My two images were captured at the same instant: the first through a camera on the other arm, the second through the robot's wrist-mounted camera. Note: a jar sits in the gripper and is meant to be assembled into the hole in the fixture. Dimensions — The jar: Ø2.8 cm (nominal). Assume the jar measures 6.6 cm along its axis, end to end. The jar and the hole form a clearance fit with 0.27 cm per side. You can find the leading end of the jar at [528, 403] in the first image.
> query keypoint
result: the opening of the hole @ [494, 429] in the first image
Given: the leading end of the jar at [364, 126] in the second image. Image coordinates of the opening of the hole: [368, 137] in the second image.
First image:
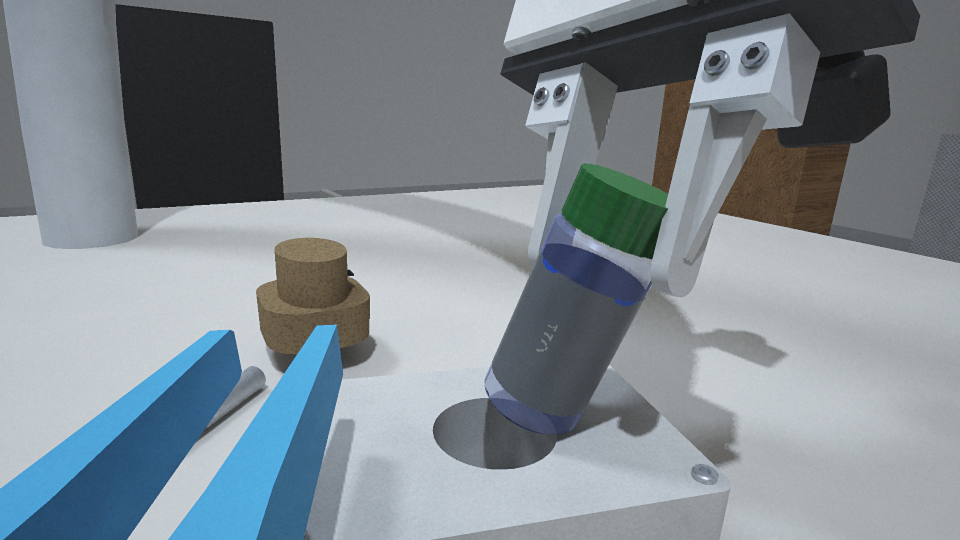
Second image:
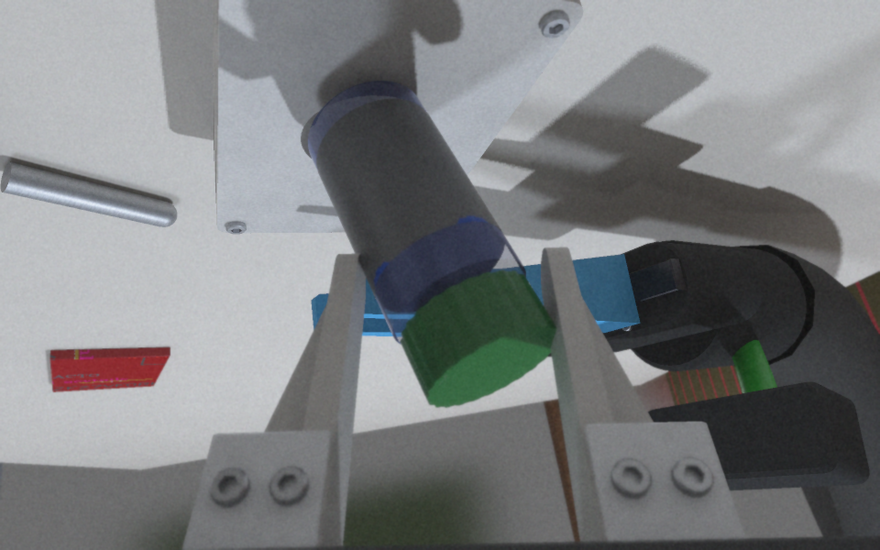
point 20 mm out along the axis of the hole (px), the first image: [498, 362]
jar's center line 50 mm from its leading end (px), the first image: [605, 245]
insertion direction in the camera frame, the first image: [-0.04, 0.95, 0.29]
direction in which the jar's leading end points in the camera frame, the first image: [-0.34, 0.86, 0.38]
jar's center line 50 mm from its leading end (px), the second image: [457, 298]
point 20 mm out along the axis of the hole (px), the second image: [378, 208]
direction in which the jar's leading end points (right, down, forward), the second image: [-0.42, -0.78, 0.47]
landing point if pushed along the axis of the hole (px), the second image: [361, 110]
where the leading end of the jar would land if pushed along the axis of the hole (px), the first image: [527, 417]
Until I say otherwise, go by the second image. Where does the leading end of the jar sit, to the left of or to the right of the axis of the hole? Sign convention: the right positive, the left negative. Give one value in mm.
-0.5
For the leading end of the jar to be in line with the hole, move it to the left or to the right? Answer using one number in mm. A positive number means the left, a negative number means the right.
-0.5
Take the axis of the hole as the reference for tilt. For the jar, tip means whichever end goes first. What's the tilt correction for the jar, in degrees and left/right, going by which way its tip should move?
15° right
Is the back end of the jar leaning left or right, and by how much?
Right, 15°
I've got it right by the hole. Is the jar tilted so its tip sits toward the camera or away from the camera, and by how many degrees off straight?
Tip away from the camera, 11°
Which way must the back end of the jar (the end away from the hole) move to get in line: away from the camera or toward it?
Away from the camera
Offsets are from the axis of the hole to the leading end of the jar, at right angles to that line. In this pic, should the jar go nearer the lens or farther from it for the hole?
Farther
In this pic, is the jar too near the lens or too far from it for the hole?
Too near
